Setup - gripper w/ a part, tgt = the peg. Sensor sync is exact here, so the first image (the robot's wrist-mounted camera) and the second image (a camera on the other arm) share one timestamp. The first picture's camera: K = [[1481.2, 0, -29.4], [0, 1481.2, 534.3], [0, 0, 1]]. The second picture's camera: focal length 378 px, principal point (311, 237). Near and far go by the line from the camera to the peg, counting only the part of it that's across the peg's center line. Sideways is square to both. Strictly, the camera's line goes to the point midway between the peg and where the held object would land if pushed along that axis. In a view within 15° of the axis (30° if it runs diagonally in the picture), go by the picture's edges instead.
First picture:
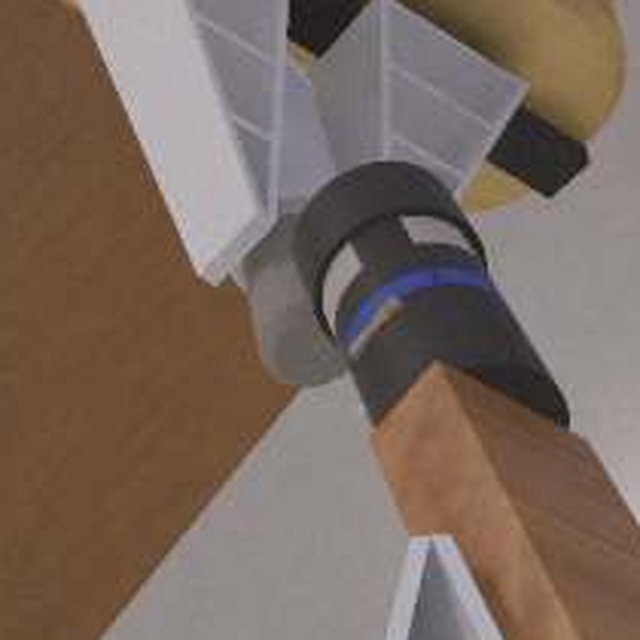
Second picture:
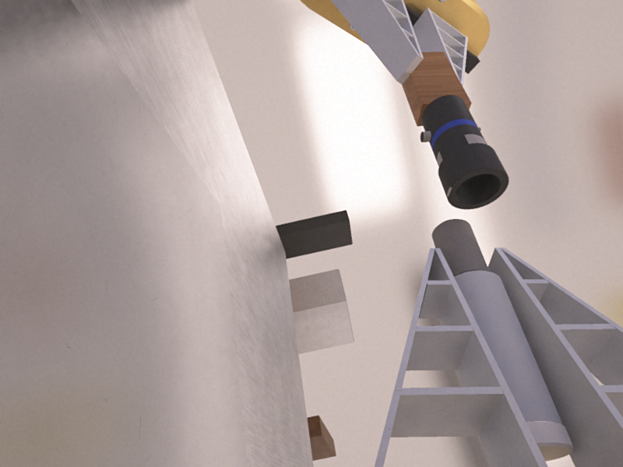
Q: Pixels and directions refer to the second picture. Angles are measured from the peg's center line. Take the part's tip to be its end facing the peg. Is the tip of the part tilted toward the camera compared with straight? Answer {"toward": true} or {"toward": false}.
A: {"toward": false}
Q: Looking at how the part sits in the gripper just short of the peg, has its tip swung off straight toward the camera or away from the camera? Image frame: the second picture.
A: Its tip has swung 4.8° away from the camera.
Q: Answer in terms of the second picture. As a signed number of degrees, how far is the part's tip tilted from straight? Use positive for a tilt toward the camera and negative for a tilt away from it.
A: -4.8°
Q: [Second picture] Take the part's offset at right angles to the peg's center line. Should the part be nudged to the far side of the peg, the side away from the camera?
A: Yes
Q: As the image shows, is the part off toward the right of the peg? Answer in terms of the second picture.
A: Yes
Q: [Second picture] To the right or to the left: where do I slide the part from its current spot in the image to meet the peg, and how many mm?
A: To the left, 12.8 mm
